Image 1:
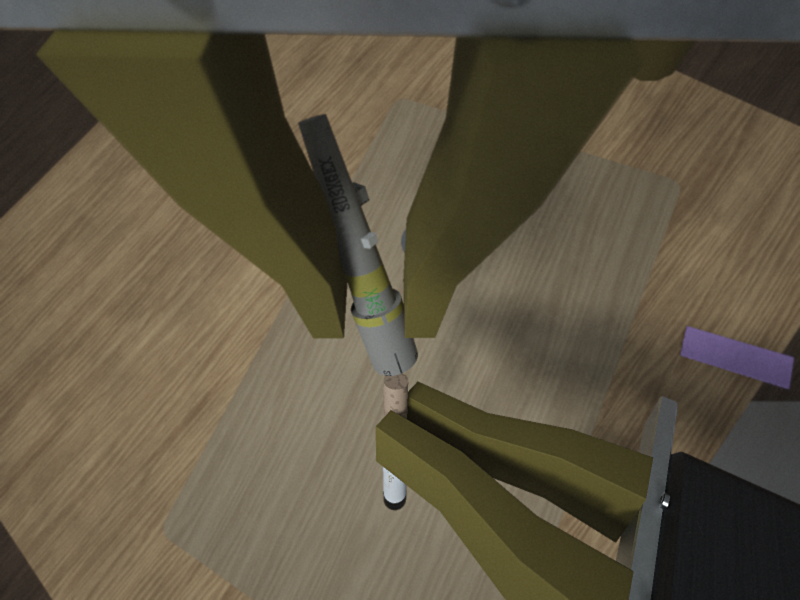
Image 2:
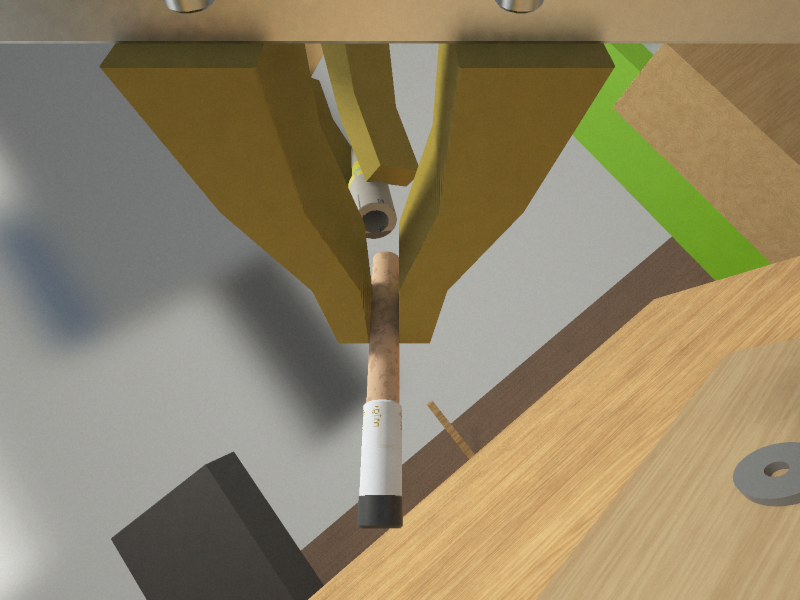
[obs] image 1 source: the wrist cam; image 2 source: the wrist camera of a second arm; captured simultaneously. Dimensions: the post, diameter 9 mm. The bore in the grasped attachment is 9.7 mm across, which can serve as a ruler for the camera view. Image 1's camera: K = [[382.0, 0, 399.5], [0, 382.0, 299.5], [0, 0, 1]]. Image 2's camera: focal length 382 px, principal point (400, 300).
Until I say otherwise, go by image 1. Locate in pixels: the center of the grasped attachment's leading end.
(395, 358)
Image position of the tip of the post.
(395, 380)
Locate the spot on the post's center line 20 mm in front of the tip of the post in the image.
(396, 337)
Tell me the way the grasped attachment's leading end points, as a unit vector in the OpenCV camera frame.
[0.24, 0.80, 0.55]
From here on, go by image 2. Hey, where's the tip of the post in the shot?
(386, 259)
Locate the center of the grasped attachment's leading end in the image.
(375, 221)
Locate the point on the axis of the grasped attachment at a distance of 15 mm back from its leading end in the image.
(370, 198)
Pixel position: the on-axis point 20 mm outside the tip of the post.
(387, 215)
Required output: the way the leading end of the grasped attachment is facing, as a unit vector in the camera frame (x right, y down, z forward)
[0.16, 0.73, -0.66]
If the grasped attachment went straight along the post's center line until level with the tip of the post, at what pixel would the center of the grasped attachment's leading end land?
(373, 255)
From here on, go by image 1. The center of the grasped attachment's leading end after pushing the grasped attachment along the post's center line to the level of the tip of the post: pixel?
(394, 390)
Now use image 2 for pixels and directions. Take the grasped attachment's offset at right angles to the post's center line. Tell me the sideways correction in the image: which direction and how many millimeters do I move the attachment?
Right, 4.2 mm
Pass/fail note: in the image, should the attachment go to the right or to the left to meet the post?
To the right
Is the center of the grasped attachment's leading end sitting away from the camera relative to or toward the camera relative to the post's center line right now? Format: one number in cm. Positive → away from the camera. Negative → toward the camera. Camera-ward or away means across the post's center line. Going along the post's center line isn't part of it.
-0.23
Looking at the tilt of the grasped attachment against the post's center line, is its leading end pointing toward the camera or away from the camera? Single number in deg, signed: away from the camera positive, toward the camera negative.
-12
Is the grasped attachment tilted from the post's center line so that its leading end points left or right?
Right
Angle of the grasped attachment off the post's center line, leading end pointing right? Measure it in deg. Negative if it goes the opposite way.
9
